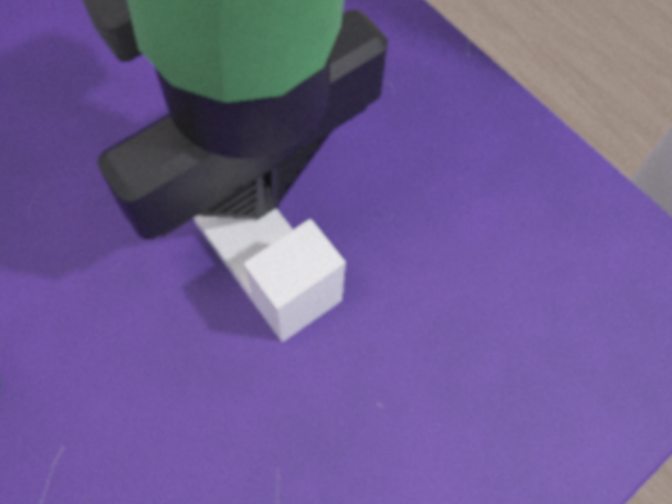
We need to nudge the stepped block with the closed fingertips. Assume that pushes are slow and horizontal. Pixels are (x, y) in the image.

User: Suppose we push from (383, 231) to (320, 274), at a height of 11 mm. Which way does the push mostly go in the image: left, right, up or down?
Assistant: left

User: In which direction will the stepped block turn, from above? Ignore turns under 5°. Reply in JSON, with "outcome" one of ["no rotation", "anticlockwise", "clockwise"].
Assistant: {"outcome": "clockwise"}
